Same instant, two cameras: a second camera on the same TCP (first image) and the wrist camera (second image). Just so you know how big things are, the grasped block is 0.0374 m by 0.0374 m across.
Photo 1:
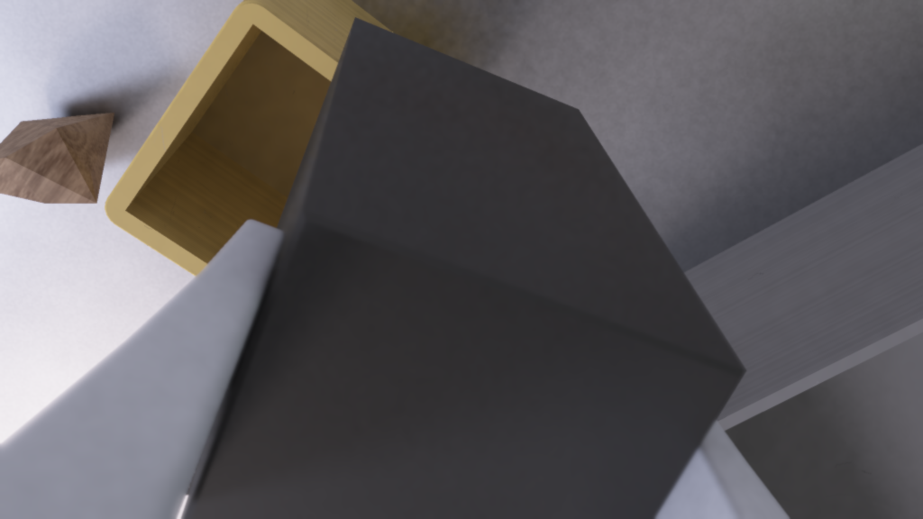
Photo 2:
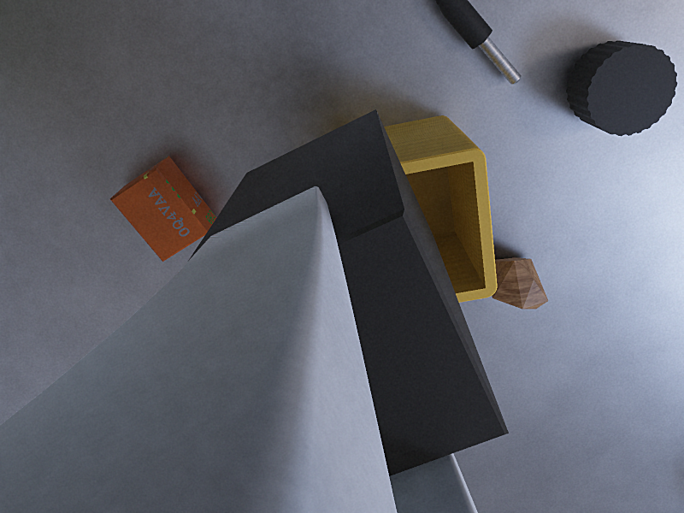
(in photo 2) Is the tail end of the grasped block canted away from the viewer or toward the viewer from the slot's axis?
Toward
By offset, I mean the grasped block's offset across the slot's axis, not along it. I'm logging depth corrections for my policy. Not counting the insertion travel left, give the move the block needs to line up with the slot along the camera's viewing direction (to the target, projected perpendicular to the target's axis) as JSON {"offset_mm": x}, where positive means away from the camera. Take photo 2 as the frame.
{"offset_mm": 15.7}
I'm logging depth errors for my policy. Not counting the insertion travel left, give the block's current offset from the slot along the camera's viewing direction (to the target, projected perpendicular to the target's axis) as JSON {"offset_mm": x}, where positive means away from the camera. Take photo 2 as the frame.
{"offset_mm": -15.7}
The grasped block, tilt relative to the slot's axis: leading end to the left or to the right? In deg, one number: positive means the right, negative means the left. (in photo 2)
1.4
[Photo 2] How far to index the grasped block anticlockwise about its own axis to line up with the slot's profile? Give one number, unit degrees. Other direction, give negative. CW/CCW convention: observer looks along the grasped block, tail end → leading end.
-15.1
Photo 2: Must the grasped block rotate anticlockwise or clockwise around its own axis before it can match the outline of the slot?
Clockwise
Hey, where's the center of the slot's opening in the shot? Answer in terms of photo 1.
[287, 191]
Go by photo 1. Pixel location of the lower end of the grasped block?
[424, 170]
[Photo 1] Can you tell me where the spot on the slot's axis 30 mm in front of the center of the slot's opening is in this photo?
[254, 267]
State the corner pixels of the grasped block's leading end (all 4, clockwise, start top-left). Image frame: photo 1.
[357, 21], [573, 110], [482, 301], [279, 229]
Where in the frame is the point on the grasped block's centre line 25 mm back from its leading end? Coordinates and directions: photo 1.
[427, 229]
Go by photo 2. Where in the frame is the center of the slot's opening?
[411, 240]
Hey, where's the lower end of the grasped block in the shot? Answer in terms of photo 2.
[341, 203]
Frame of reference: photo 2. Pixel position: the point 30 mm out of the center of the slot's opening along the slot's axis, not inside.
[428, 289]
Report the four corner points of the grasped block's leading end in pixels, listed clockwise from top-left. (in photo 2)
[249, 173], [374, 111], [430, 233], [312, 285]
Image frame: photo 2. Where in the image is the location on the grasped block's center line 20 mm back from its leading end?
[340, 229]
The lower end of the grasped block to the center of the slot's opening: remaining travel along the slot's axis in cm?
0.22 cm
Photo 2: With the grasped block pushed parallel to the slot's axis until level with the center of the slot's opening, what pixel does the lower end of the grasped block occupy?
[341, 201]
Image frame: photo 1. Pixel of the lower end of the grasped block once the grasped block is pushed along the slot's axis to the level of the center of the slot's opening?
[424, 166]
